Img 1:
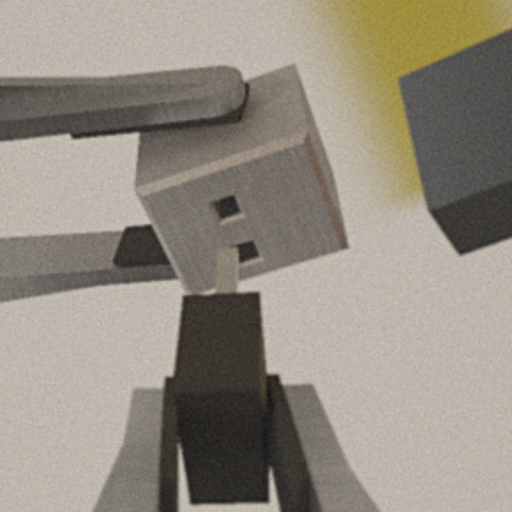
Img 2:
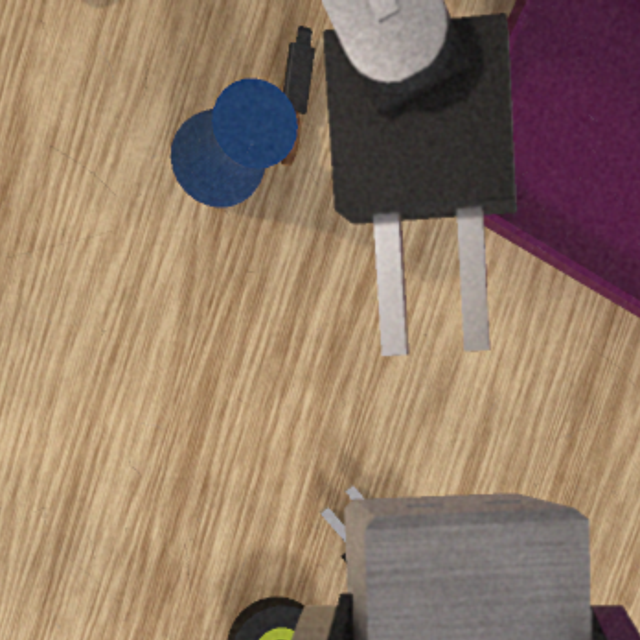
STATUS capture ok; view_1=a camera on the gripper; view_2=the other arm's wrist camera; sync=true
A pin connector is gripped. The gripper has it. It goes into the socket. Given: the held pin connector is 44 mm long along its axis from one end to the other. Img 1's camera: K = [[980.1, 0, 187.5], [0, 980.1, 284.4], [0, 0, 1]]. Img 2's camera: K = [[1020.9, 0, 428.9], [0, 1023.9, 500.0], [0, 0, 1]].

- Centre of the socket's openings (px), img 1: x=237, y=232
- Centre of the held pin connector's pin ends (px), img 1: x=231, y=281
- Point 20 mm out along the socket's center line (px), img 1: x=240, y=289
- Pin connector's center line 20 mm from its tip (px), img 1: x=227, y=349
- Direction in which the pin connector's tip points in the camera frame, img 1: [0.07, -0.59, 0.80]
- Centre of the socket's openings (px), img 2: x=466, y=503
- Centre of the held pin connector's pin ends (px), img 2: x=436, y=353
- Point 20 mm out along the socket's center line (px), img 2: x=463, y=368
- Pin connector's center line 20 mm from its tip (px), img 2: x=428, y=212
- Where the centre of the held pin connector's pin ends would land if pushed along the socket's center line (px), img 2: x=440, y=505
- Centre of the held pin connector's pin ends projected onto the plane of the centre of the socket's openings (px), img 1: x=228, y=217
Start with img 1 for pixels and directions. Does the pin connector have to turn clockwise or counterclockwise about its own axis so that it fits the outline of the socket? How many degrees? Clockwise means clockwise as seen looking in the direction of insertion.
15 degrees counterclockwise
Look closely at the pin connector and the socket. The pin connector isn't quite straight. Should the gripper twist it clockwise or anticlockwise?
anticlockwise
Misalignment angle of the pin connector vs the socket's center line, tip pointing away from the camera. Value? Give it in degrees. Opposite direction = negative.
+1
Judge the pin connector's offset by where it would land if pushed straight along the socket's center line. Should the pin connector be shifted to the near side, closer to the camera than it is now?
No
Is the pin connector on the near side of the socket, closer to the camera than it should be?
Yes
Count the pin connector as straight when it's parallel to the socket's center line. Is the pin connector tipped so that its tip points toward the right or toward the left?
Its tip points toward the right.
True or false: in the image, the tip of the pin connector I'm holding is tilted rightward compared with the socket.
True
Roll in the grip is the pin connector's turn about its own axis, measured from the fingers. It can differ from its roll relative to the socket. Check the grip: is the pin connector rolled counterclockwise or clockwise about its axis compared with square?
Counterclockwise
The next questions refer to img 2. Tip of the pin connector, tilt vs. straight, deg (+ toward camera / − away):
-3°
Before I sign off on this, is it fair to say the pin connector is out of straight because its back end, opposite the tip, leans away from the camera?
No
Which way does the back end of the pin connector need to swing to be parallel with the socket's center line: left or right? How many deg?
2 degrees right
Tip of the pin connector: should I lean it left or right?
Left.
